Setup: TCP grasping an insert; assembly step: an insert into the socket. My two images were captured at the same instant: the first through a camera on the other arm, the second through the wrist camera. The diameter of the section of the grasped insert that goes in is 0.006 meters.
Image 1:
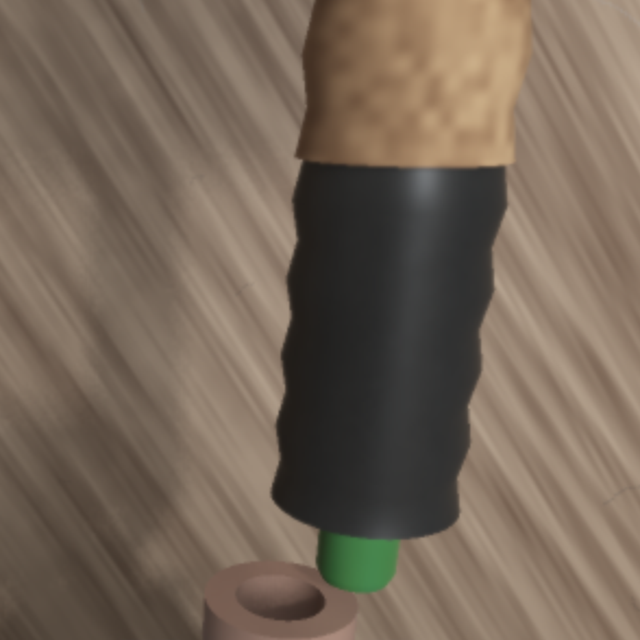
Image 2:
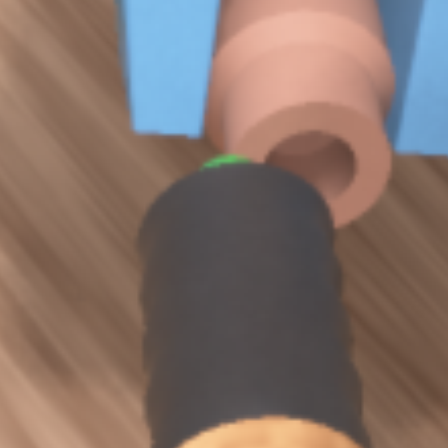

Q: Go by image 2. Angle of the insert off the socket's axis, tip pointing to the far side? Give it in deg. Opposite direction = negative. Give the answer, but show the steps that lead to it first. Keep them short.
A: If it were straight, the insert would be seen about 37° from end-on
It's seen about 37° from end-on
Its back end leans 37 - 37 = 0°
So: 0
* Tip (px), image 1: (354, 576)
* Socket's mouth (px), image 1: (280, 597)
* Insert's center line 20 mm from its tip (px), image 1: (383, 321)
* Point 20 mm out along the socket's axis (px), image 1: (299, 343)
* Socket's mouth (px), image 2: (309, 170)
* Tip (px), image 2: (229, 184)
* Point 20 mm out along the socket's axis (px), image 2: (340, 359)
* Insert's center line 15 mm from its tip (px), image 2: (244, 324)
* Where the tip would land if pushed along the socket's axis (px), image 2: (228, 172)
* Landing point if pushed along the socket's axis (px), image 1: (352, 592)
